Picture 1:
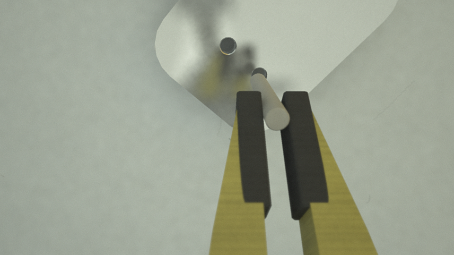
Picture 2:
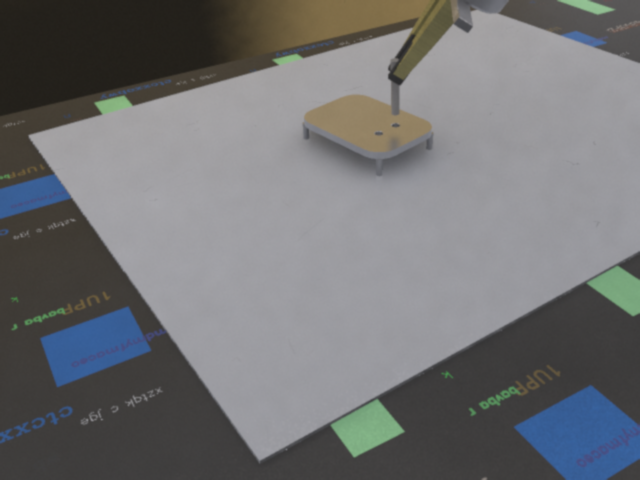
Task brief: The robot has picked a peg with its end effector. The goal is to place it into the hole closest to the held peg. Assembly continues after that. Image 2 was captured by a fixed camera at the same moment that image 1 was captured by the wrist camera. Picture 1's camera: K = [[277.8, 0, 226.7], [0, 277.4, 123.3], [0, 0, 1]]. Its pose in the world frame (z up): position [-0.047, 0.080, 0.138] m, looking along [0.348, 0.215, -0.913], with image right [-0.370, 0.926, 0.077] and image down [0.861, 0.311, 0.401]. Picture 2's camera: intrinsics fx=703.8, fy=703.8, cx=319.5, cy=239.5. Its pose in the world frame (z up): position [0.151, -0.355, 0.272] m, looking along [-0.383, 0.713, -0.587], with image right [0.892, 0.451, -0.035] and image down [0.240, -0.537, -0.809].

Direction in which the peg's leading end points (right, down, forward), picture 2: [0.08, 0.77, 0.64]
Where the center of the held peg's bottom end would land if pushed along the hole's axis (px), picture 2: [395, 126]
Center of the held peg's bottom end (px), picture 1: [258, 80]
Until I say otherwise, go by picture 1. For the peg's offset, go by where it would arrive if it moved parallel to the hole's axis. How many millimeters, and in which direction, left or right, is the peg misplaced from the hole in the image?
2.5 mm, left
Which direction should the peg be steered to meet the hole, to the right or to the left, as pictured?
It should be steered to the right.
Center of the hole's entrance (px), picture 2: [395, 125]
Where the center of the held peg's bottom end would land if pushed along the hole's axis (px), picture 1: [253, 74]
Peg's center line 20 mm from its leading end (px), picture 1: [264, 94]
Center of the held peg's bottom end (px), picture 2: [395, 113]
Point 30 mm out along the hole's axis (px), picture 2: [396, 89]
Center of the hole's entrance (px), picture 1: [259, 75]
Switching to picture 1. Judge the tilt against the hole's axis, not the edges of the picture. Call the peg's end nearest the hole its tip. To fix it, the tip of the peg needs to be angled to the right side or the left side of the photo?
It needs to be angled to the left side.
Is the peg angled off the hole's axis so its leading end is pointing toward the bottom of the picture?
Yes
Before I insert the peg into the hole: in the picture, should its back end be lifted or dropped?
Dropped
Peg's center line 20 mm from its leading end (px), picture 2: [395, 90]
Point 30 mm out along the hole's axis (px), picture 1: [275, 96]
